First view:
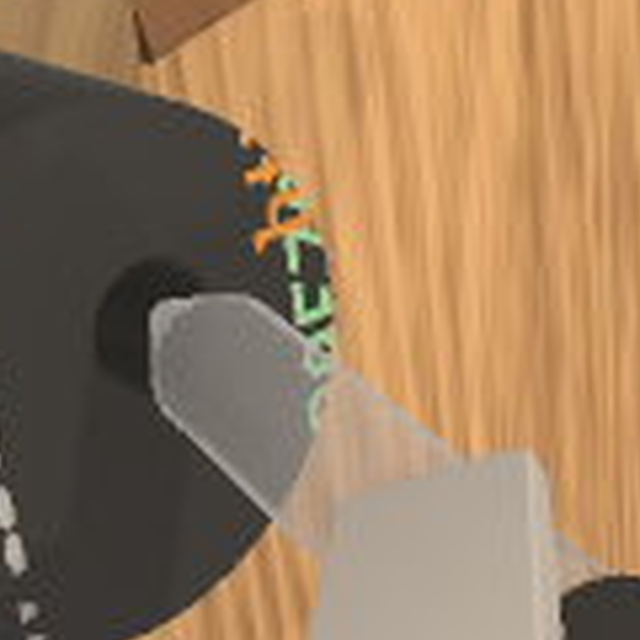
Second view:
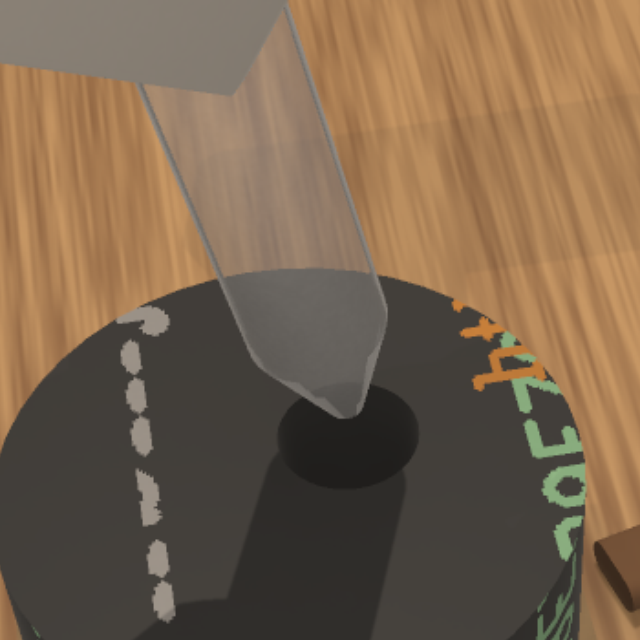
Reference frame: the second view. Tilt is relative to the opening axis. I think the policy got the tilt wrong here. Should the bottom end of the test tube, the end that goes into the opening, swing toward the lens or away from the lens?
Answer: toward
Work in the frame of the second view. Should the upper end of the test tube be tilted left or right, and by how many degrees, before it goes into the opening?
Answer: Right, 10 degrees
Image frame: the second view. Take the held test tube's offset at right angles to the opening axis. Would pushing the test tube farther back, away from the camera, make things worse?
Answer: Yes
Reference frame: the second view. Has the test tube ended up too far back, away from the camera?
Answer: Yes
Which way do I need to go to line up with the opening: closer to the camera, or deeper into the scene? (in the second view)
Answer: Closer to the camera.
